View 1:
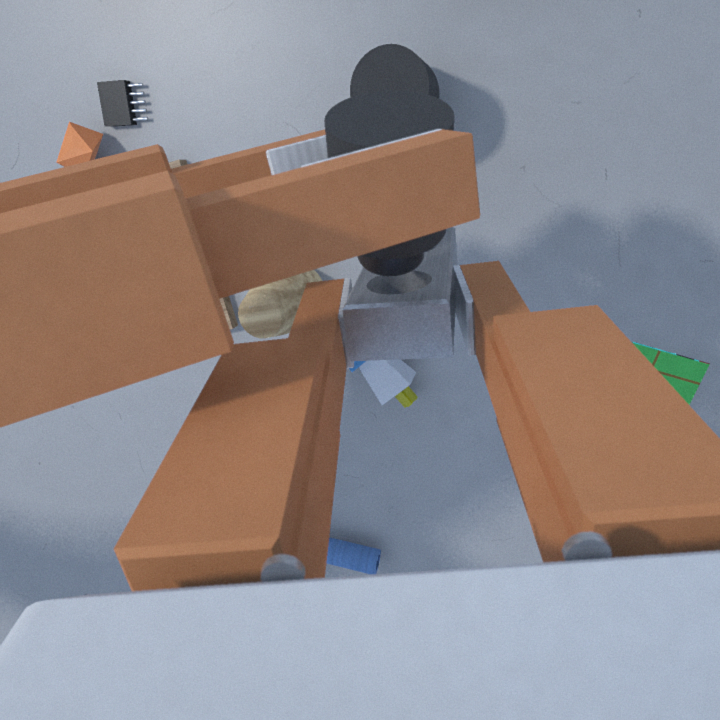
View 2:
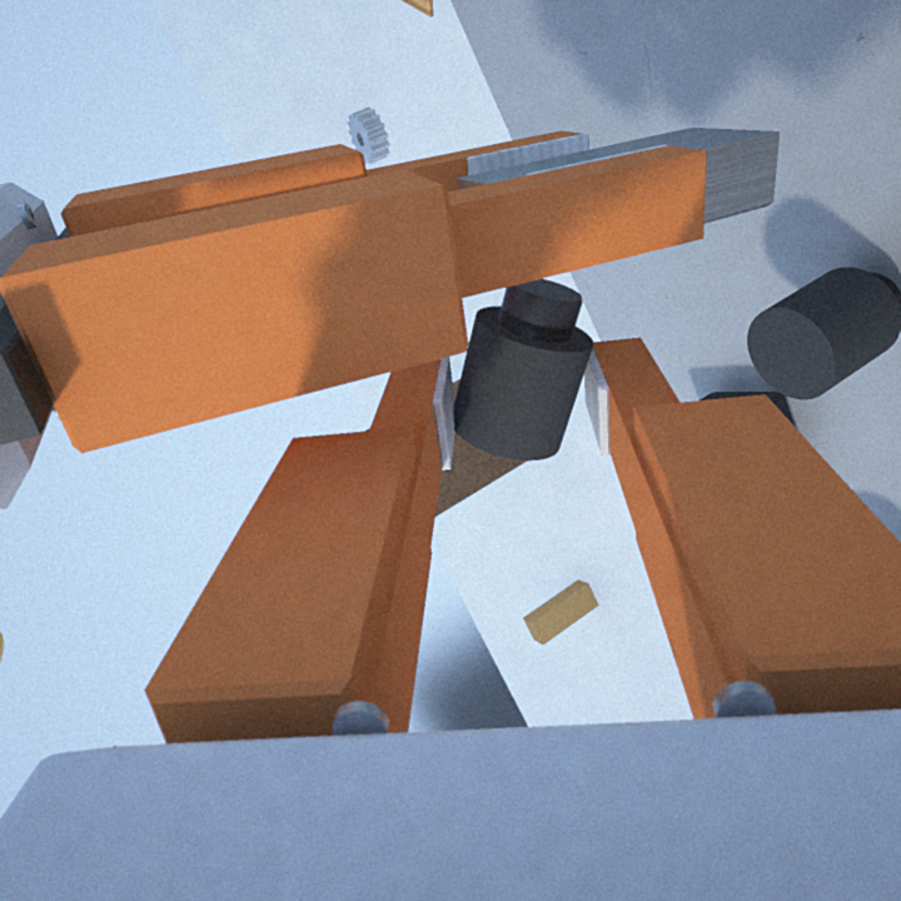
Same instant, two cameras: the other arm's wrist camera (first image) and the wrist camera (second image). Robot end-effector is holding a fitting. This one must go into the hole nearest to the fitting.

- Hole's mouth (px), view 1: (399, 281)
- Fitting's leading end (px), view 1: (390, 256)
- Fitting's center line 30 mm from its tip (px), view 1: (389, 147)
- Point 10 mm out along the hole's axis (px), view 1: (395, 246)
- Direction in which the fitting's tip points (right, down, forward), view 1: [0.05, 0.69, 0.72]
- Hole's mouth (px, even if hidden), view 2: (554, 246)
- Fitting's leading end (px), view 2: (546, 288)
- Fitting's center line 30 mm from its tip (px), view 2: (512, 406)
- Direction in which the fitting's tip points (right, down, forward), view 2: [0.21, -0.86, -0.46]
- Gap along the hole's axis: 8.5 mm
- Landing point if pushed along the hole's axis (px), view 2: (543, 250)
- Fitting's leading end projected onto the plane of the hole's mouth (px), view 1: (394, 286)
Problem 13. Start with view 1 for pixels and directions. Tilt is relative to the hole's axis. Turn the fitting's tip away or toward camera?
toward
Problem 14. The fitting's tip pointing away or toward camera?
away
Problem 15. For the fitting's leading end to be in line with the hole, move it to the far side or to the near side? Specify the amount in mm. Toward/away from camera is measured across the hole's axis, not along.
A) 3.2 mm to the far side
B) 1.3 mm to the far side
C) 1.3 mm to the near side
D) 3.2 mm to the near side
A
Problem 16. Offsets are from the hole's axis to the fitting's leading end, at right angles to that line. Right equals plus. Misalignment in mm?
-1.4 mm
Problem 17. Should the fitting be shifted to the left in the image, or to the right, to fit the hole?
It should be shifted to the right.
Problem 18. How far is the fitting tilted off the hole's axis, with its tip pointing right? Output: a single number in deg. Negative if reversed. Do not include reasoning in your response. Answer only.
-5
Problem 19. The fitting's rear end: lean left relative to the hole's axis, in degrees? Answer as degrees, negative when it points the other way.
-5
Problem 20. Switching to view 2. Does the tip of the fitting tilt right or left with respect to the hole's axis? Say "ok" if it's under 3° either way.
Right
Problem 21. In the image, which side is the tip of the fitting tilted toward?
Right
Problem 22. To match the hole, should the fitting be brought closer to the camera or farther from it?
Farther
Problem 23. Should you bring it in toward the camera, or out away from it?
Out away from it
